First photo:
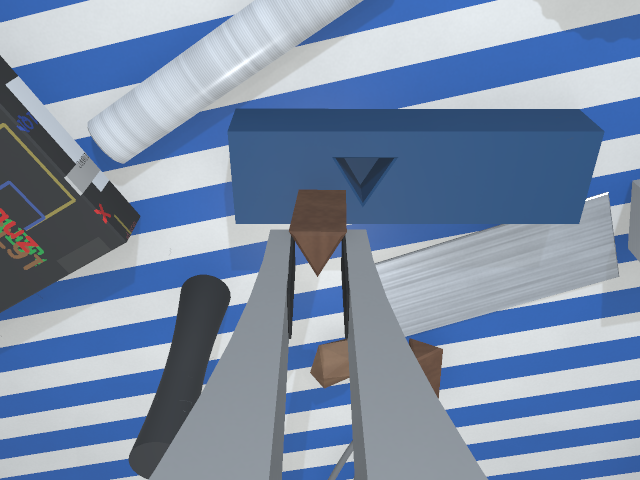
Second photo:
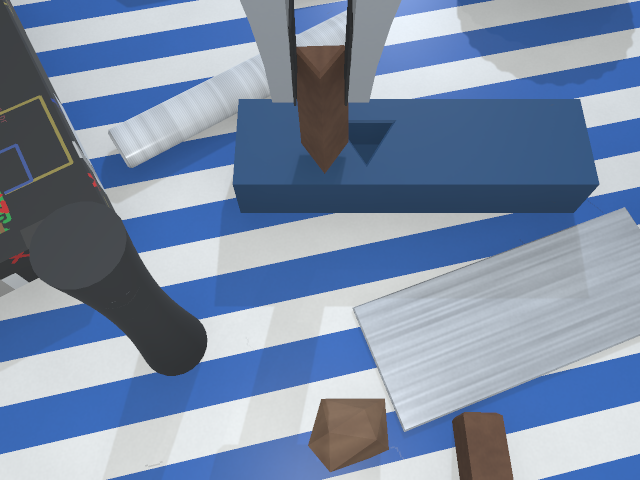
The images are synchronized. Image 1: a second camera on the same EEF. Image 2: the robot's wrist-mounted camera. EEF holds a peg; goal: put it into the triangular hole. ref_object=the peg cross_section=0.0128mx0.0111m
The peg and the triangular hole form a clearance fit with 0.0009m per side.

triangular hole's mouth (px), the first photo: [364, 174]
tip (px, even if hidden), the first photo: [322, 201]
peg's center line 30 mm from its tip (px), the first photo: [318, 243]
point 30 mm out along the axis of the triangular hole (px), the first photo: [373, 232]
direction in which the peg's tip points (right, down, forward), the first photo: [0.04, -0.36, 0.93]
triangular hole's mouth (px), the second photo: [365, 135]
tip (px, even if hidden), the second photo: [324, 154]
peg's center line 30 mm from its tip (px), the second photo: [320, 64]
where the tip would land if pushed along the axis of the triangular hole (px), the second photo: [324, 158]
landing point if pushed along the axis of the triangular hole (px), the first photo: [322, 198]

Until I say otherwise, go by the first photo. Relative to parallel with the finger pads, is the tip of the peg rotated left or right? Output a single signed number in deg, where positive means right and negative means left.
2

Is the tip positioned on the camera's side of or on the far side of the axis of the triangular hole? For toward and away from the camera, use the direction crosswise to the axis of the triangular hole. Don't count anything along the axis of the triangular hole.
far side

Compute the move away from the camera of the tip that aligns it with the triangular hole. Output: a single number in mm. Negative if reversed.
-6.4

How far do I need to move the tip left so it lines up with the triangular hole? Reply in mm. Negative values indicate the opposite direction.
-12.0

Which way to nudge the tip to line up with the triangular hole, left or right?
right

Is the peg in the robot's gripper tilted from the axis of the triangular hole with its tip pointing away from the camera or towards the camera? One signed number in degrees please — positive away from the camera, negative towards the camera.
10

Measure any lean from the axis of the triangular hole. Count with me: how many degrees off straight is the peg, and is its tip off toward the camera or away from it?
10 degrees, away from the camera.

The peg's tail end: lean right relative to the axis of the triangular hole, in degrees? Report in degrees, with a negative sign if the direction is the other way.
-1

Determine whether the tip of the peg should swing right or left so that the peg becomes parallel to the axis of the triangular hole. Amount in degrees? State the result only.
left, 1°

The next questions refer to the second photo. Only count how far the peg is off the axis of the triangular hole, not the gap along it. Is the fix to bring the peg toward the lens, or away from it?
Away from the lens, 8.4 mm.

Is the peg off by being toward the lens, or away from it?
Toward the lens, 8.4 mm.

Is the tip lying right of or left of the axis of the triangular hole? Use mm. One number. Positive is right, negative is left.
-10.7

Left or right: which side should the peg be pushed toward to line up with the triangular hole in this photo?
right
